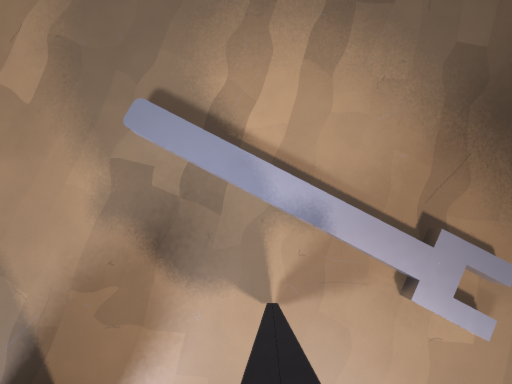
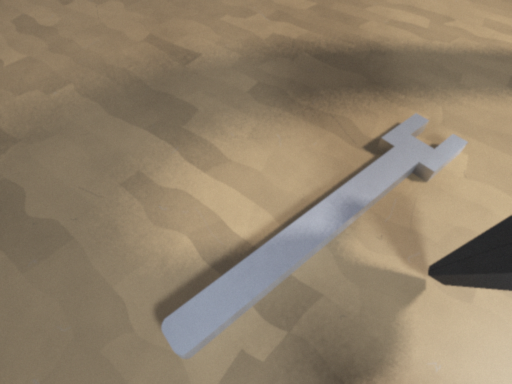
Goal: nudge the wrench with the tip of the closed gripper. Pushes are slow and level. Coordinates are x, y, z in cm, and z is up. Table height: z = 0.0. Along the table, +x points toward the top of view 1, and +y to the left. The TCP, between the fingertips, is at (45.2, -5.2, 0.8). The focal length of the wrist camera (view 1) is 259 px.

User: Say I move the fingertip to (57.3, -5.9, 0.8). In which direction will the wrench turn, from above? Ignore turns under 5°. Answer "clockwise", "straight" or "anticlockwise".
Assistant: clockwise
